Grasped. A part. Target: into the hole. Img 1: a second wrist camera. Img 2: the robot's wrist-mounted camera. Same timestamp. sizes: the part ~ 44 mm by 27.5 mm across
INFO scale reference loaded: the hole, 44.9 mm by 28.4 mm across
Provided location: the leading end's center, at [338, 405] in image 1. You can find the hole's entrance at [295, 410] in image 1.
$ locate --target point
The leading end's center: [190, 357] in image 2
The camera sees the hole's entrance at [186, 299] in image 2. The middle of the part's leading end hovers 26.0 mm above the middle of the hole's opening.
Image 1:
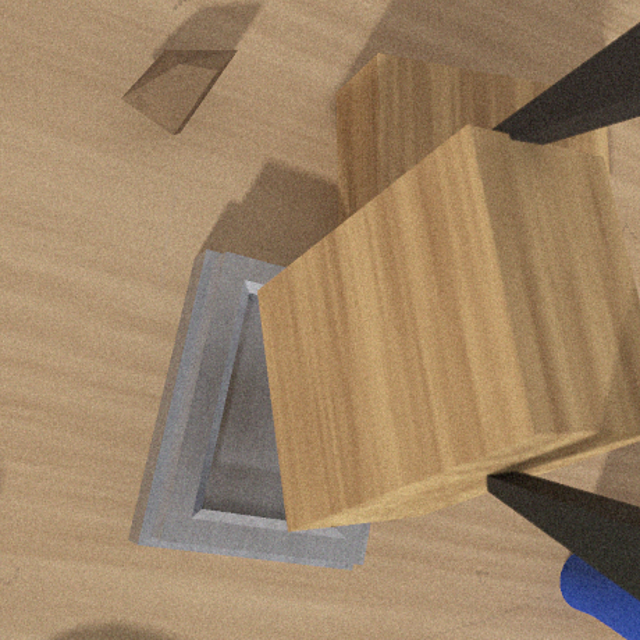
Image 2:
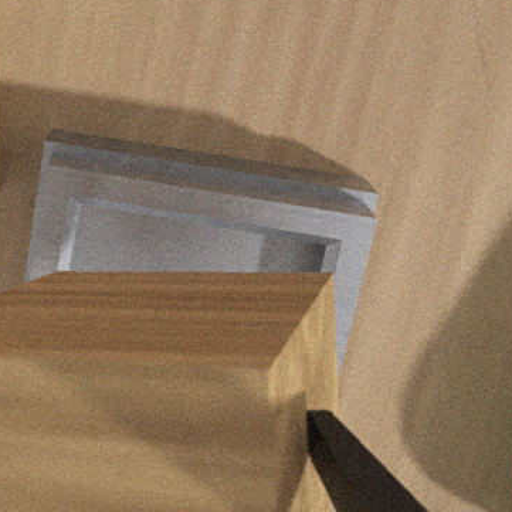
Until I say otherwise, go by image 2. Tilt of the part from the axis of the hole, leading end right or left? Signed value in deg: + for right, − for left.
13
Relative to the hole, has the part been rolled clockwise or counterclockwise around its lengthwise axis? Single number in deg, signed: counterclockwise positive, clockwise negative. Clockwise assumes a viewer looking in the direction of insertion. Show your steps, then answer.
Across its leading end, its midline runs from [186, 271] to [194, 442]
Matched to the hole, that would run from [207, 274] to [174, 438]
So it's rolled about 14° counterclockwise
Answer: 14
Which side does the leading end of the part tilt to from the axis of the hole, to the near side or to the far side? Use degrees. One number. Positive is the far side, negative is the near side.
12
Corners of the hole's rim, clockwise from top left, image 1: [251, 291], [377, 323], [339, 528], [203, 509]
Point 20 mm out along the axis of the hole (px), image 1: [327, 407]
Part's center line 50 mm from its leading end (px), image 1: [510, 313]
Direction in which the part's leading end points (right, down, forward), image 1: [-0.65, 0.35, 0.68]
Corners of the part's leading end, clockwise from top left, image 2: [56, 270], [333, 272], [341, 454], [64, 432]
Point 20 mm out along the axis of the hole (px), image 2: [189, 342]
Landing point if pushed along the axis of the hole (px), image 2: [186, 299]
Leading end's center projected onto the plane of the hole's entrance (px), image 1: [296, 410]
